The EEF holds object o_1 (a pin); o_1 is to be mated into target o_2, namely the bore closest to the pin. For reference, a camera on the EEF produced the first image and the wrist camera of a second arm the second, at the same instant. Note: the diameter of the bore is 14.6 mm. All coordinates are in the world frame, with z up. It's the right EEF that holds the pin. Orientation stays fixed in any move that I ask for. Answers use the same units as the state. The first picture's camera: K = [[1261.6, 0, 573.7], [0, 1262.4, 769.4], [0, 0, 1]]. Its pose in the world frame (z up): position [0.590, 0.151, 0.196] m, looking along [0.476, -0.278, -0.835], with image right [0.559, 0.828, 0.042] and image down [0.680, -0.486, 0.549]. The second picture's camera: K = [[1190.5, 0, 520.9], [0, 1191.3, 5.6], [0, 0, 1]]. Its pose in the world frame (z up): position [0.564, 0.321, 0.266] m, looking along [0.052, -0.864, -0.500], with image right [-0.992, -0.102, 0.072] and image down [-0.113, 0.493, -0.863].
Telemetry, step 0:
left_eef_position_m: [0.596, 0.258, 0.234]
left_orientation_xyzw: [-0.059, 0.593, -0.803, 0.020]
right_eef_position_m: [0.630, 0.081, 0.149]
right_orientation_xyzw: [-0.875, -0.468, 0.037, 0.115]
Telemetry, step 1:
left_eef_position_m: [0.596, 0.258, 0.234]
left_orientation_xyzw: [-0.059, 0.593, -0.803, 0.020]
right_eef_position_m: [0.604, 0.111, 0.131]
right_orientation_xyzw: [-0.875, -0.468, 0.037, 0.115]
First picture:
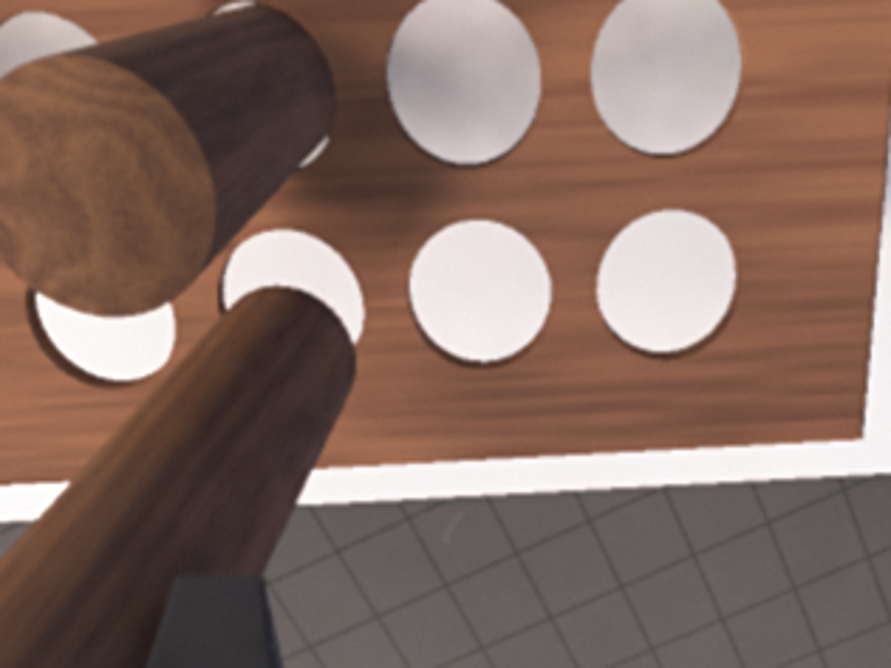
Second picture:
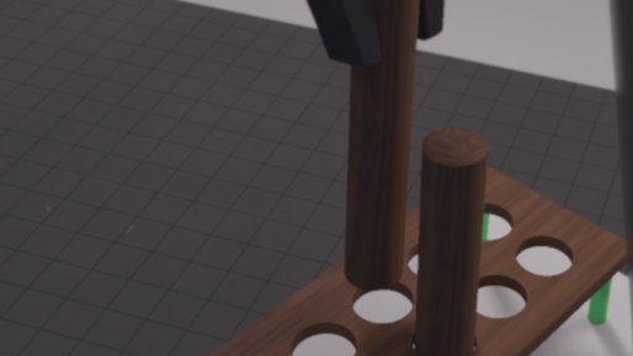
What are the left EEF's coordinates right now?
[0.596, 0.258, 0.234]

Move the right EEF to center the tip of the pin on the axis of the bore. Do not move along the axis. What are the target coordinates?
[0.601, 0.112, 0.131]

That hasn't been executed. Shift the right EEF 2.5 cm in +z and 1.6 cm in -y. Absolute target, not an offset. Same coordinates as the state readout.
[0.604, 0.095, 0.156]
